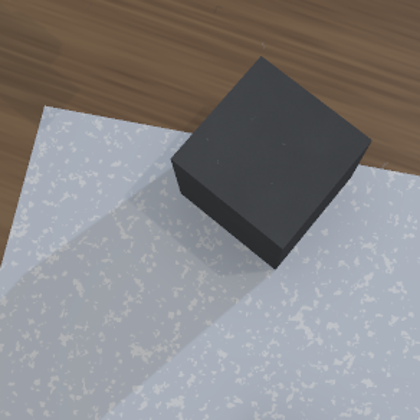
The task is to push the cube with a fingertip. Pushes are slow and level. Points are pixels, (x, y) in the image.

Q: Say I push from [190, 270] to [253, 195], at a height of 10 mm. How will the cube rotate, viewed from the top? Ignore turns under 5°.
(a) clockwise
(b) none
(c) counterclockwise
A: b
